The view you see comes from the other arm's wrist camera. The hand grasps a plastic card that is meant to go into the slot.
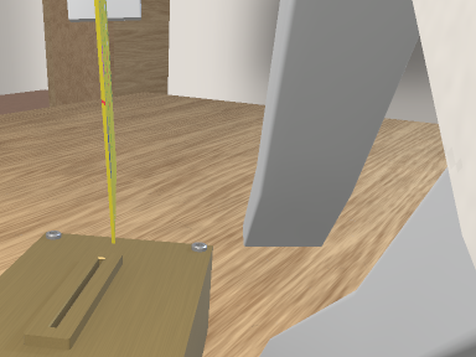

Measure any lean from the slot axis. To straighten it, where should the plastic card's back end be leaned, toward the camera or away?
It should be leaned away from the camera.

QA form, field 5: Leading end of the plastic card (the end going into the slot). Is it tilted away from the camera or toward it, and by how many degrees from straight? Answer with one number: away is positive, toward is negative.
9°
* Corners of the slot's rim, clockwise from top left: (98, 257), (103, 258), (56, 326), (49, 325)
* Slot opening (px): (80, 287)
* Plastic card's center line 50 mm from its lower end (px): (103, 29)
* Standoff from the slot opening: 31.9 mm

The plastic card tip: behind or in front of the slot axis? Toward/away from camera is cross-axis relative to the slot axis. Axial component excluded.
In front

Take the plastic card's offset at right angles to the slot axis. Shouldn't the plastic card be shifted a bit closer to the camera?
No
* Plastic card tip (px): (114, 200)

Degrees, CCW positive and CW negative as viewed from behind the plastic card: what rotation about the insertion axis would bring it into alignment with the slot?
-13°

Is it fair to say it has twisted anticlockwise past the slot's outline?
Yes
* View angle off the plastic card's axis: 64 degrees
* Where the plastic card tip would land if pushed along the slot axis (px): (116, 290)
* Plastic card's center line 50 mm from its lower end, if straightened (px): (111, 25)
